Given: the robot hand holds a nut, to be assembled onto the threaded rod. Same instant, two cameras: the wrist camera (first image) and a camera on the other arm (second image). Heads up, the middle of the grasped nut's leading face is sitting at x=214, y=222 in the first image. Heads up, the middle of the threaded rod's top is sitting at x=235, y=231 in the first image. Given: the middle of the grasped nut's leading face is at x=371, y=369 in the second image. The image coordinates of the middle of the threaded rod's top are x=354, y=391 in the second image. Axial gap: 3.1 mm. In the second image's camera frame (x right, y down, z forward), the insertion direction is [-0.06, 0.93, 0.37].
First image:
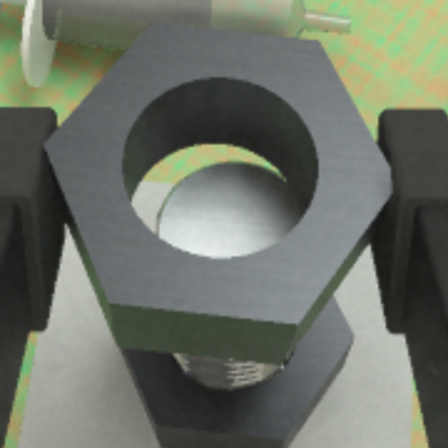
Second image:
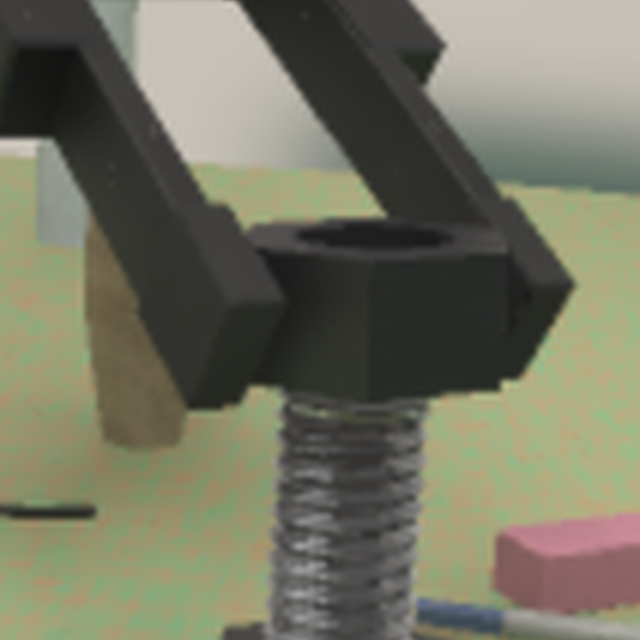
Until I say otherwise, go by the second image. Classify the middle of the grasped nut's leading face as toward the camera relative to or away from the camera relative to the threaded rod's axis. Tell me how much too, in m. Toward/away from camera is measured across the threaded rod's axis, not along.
0.0016 m away
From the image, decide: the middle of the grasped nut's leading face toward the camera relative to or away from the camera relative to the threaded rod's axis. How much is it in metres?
0.0016 m away
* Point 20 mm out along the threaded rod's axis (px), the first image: x=237, y=171
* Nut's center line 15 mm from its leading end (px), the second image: x=373, y=272
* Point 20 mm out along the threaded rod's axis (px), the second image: x=363, y=260
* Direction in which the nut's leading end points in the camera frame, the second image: [-0.02, 0.93, 0.36]
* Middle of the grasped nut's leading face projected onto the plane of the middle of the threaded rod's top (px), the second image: x=370, y=389
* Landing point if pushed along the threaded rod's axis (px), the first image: x=214, y=231
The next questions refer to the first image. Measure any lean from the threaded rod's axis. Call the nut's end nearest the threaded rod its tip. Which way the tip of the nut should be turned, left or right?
It should be turned to the right.
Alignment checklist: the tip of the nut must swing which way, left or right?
right
